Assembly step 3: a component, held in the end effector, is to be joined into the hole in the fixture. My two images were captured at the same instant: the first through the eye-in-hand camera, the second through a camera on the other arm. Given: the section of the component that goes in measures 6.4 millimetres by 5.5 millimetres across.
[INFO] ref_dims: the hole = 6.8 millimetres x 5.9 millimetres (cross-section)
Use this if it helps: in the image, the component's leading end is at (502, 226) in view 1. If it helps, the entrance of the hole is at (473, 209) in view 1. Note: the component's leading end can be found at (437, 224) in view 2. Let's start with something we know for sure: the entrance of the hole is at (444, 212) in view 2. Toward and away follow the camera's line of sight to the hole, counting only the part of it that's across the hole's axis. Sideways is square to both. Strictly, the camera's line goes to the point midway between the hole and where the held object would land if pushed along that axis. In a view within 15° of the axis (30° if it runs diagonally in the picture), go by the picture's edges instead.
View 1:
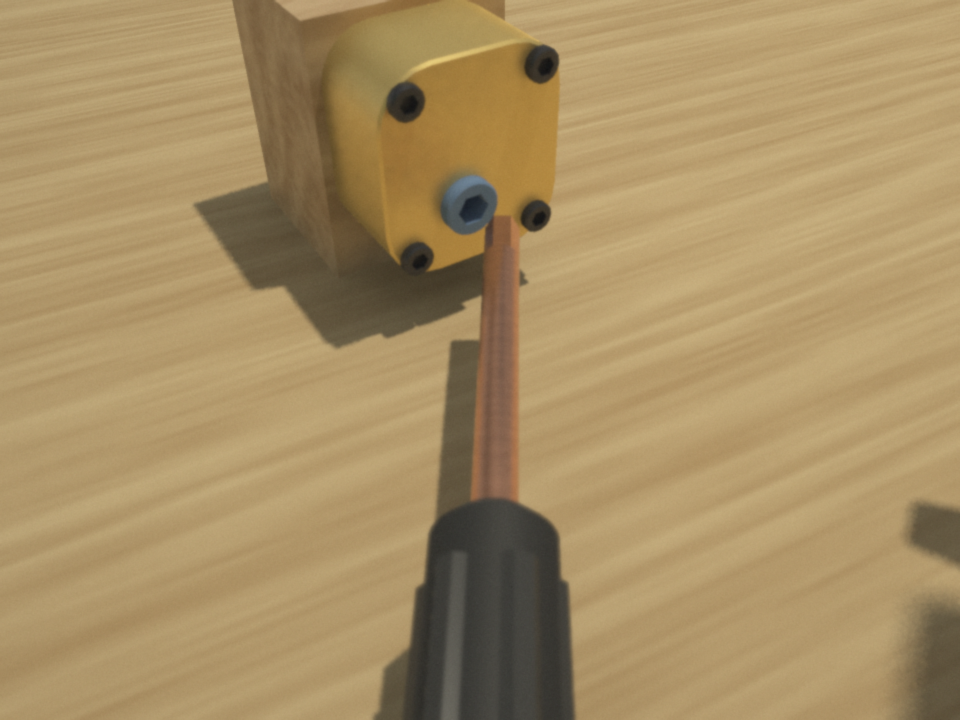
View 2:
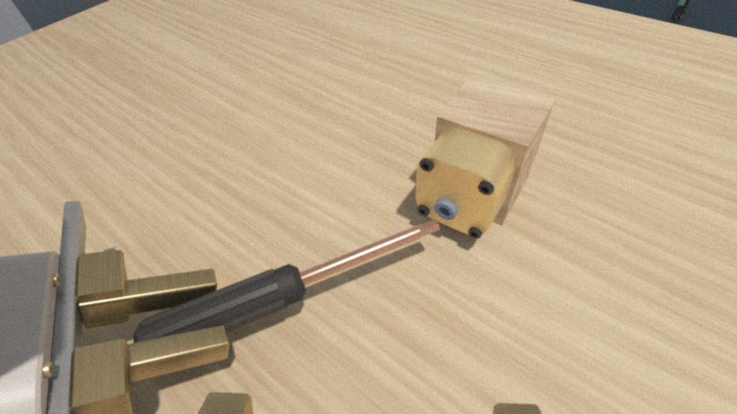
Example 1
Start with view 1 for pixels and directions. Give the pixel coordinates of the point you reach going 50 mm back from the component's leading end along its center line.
(496, 425)
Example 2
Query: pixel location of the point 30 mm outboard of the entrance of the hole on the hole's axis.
(565, 289)
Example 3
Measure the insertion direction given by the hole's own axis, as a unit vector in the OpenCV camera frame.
[-0.53, -0.57, 0.63]
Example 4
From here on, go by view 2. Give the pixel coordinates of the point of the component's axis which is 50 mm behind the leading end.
(338, 264)
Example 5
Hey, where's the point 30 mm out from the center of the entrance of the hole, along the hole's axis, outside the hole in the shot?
(413, 257)
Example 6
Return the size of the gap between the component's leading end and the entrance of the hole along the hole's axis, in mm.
9.0 mm
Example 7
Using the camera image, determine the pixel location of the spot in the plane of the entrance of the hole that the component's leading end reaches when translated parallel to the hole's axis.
(445, 211)
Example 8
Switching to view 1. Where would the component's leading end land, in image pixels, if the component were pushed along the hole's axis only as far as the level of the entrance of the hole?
(477, 204)
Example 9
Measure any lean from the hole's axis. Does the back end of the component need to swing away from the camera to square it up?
Yes
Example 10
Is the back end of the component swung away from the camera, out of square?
No
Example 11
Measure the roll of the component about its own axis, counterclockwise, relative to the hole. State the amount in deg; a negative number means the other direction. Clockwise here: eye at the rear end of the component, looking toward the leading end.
-0.5
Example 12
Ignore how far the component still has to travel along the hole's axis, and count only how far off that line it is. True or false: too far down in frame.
False
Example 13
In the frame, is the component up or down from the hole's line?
It's up from the line in the frame.
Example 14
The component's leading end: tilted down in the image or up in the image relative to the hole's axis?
up
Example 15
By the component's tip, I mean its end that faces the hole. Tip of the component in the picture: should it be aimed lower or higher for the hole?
lower
